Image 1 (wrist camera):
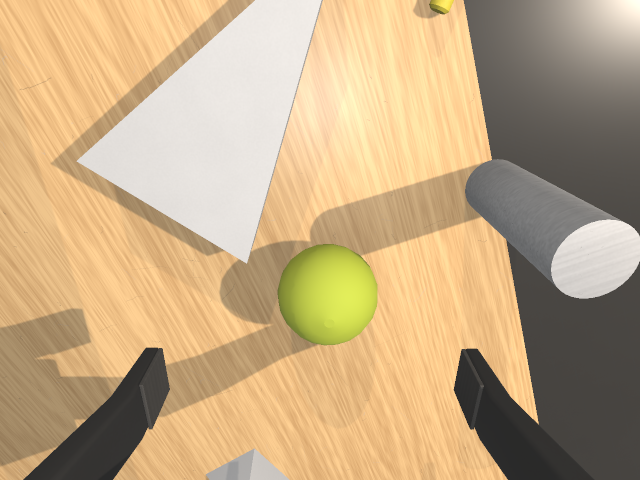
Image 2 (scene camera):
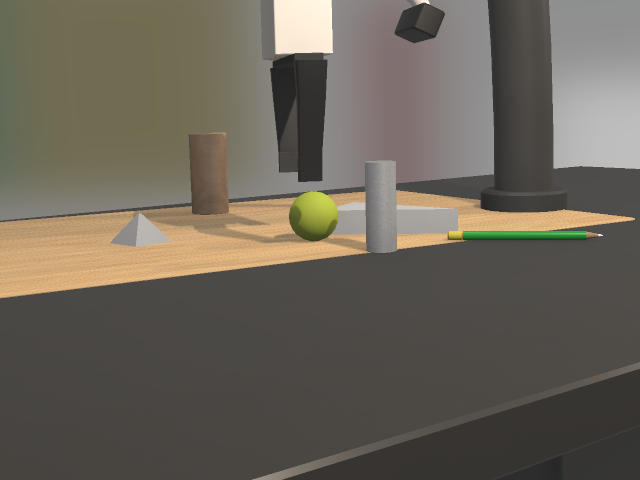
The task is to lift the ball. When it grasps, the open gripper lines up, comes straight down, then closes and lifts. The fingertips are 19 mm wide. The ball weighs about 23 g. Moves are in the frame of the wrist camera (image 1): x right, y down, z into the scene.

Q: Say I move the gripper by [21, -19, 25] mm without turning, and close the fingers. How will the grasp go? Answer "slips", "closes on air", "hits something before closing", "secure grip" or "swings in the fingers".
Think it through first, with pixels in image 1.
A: Open fingertips: [240, 303] and [487, 304]
Their height above the table: 24 mm
Way in: clear.
The fingers overlap it by 17 mm from their tips.
Width at the pads: 40 mm
Once gripped, the pads press on it about 10° from head-on.
Weight: about 23 g
Center of mass: [327, 293], 3 mm horizontally from the middle of where it's gripped
The pads can hold that.
Answer: secure grip

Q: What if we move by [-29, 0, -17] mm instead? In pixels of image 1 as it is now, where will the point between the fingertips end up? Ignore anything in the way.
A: [218, 386]

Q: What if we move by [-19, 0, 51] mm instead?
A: [274, 335]

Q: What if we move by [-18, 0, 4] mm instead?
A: [262, 365]

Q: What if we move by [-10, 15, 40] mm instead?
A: [292, 373]

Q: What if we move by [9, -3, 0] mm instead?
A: [338, 360]

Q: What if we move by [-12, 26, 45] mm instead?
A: [288, 394]

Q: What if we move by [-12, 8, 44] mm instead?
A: [289, 356]

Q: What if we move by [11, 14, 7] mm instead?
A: [341, 399]
